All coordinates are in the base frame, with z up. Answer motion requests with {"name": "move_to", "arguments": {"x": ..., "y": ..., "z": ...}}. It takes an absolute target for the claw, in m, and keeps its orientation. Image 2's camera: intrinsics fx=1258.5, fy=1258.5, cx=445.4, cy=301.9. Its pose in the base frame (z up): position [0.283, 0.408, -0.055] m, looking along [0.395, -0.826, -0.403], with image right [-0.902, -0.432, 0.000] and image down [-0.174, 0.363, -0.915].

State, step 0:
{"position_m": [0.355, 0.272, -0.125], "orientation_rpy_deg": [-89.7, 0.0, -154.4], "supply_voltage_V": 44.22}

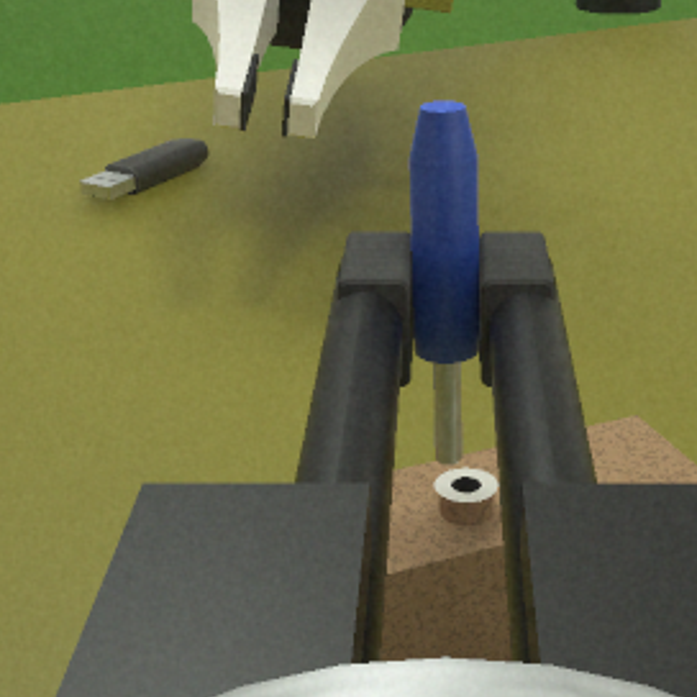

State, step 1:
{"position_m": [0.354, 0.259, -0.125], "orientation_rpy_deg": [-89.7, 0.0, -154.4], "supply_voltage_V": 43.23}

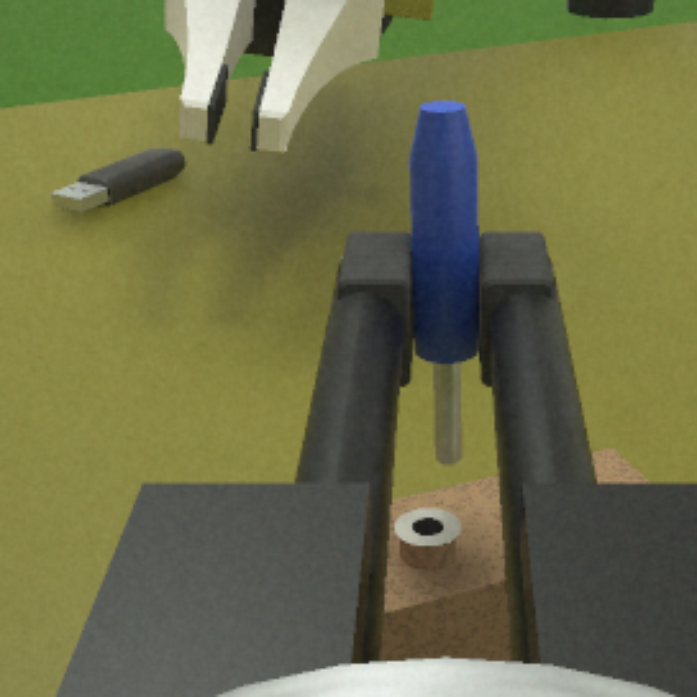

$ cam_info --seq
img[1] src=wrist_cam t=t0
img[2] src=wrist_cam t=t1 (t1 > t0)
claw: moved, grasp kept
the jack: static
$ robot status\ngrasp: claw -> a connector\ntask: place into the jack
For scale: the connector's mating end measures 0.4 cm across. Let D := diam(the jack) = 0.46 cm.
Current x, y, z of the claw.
[0.354, 0.259, -0.125]
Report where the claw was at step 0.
[0.355, 0.272, -0.125]
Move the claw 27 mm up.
{"name": "move_to", "arguments": {"x": 0.354, "y": 0.259, "z": -0.098}}
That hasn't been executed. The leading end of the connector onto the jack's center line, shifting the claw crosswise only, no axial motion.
{"name": "move_to", "arguments": {"x": 0.354, "y": 0.266, "z": -0.125}}
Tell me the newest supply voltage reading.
43.23 V
